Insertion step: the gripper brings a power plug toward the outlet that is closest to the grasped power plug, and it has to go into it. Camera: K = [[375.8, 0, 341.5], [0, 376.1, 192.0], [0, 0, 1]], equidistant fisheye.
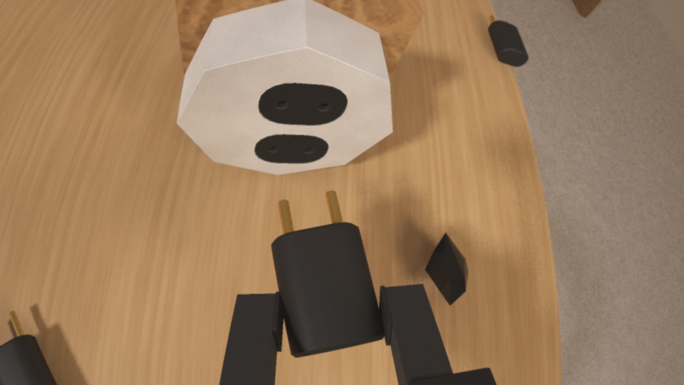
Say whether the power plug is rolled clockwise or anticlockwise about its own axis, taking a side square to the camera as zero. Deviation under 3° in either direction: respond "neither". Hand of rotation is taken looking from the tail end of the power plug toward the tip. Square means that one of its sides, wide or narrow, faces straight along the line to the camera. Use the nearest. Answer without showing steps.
neither
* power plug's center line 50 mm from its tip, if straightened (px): x=316, y=326

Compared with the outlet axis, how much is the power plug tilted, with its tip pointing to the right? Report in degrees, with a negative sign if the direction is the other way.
-7

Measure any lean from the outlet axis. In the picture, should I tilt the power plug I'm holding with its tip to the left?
No

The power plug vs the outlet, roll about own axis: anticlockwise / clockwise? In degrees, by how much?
anticlockwise, 13°

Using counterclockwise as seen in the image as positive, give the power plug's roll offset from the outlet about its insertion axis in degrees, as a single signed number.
13

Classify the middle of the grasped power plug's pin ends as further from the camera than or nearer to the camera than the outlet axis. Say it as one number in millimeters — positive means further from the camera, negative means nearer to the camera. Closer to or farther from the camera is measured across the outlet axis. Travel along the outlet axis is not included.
+1.8
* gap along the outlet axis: 42.3 mm

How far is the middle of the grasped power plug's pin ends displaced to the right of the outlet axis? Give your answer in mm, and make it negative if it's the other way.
-0.4
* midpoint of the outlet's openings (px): x=303, y=106
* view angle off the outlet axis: 54°
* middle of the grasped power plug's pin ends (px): x=306, y=196
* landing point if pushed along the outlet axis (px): x=302, y=108
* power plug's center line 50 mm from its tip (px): x=333, y=323
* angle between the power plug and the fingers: 38°
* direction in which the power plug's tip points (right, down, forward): [-0.22, -0.89, 0.40]
